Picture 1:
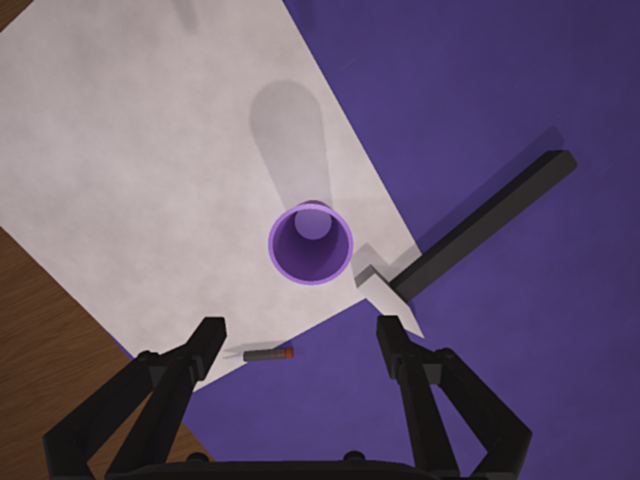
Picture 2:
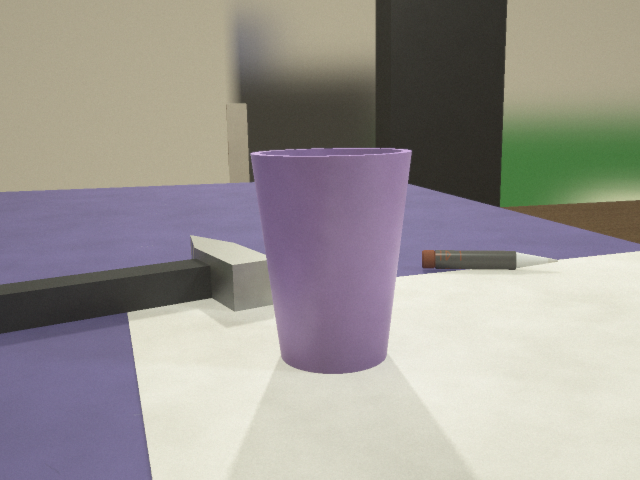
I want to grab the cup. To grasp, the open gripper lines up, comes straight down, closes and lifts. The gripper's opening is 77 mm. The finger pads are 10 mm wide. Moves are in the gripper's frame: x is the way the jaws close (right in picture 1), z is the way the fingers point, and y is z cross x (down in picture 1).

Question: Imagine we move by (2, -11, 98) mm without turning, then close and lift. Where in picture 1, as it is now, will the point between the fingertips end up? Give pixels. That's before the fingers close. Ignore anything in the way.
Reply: (310, 245)

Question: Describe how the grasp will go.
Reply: It's held firmly, and lifts cleanly.

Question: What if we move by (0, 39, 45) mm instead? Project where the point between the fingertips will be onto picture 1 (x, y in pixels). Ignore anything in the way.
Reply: (307, 335)

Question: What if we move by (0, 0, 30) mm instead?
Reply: (304, 297)

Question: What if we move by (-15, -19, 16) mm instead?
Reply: (275, 279)

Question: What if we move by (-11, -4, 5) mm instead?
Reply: (281, 313)

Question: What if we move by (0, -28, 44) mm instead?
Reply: (304, 247)

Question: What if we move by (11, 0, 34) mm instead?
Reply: (322, 293)

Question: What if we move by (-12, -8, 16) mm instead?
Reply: (280, 296)

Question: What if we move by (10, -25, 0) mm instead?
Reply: (320, 281)
